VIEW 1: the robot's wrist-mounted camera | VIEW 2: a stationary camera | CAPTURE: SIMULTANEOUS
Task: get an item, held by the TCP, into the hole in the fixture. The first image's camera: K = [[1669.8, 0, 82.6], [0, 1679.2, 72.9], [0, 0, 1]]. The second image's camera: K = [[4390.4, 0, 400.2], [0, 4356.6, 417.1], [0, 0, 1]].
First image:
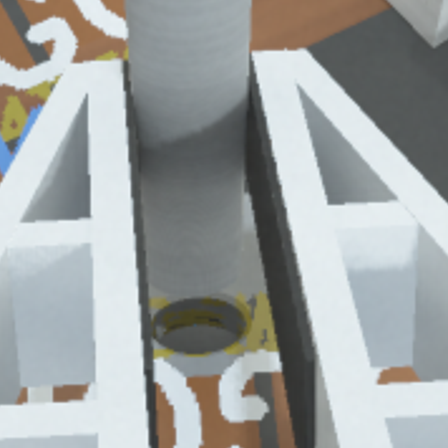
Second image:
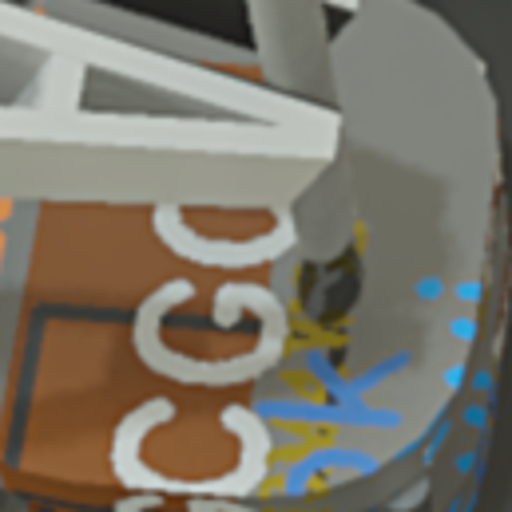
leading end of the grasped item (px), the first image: (192, 268)
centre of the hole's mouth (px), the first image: (197, 323)
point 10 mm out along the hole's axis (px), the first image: (197, 275)
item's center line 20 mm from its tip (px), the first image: (190, 155)
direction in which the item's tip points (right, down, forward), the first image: [0.06, 0.55, 0.84]
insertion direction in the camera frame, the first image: [0.06, 0.55, 0.84]
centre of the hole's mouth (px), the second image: (329, 278)
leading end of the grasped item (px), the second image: (325, 219)
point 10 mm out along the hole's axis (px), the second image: (319, 224)
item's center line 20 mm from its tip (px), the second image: (304, 104)
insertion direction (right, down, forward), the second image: [0.07, 0.45, 0.89]
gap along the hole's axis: 10 mm
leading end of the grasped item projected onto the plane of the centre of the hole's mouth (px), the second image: (335, 275)
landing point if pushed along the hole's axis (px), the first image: (193, 318)

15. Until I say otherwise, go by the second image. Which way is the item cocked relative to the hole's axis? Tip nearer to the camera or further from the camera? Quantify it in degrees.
0°

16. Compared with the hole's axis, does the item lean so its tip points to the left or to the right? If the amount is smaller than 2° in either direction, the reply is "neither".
neither

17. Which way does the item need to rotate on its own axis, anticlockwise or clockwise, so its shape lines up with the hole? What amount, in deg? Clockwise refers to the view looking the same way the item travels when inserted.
0°

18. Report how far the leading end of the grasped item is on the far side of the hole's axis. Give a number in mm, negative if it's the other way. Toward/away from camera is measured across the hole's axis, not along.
0

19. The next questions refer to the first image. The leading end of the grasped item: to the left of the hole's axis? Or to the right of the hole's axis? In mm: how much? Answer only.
0 mm

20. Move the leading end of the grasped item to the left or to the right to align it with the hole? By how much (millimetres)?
0 mm
